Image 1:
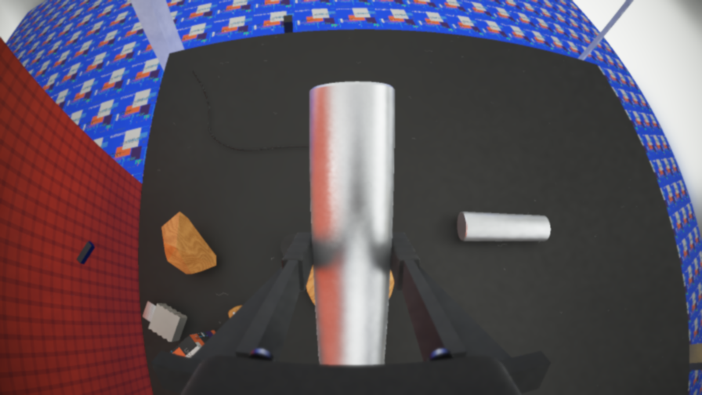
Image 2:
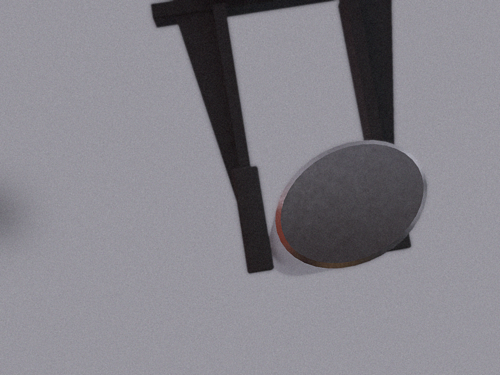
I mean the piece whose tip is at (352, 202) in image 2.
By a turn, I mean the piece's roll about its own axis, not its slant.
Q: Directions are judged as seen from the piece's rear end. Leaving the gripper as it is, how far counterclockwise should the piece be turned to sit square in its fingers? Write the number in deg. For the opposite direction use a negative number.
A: 19
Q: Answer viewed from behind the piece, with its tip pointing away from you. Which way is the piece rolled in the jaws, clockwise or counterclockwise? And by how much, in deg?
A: 19 degrees clockwise
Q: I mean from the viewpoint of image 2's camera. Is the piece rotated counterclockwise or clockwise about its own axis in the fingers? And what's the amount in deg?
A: 19 degrees counterclockwise
